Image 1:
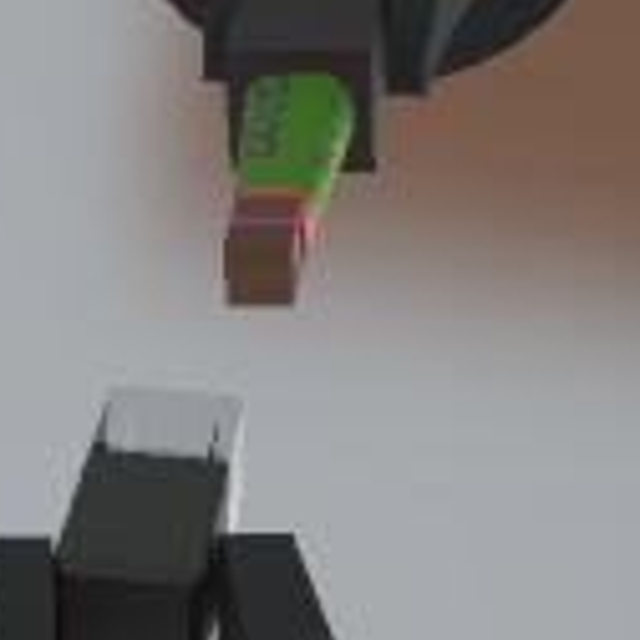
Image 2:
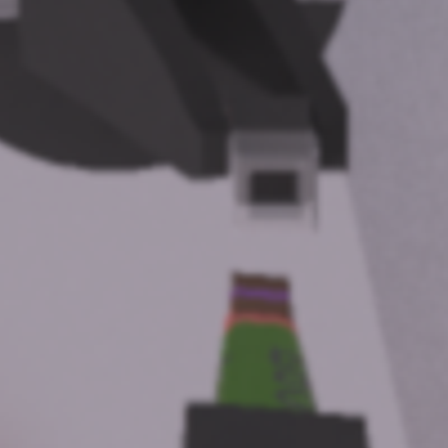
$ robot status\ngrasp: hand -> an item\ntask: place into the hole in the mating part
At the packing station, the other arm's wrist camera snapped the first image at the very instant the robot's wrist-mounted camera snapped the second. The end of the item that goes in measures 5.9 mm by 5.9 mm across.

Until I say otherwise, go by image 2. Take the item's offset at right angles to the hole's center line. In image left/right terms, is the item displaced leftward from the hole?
Yes
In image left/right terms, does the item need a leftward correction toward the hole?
No
